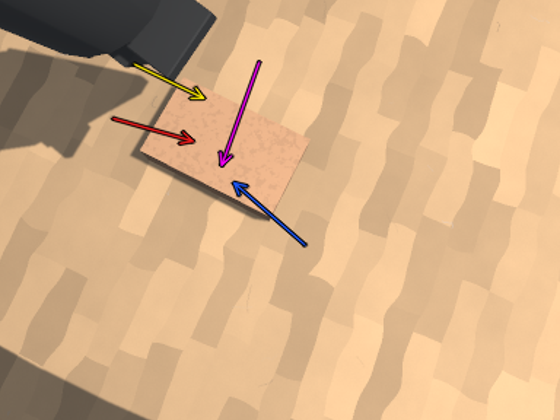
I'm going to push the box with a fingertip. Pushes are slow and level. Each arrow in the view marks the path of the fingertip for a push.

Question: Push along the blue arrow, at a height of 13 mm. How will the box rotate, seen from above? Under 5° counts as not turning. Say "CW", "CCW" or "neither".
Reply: CW
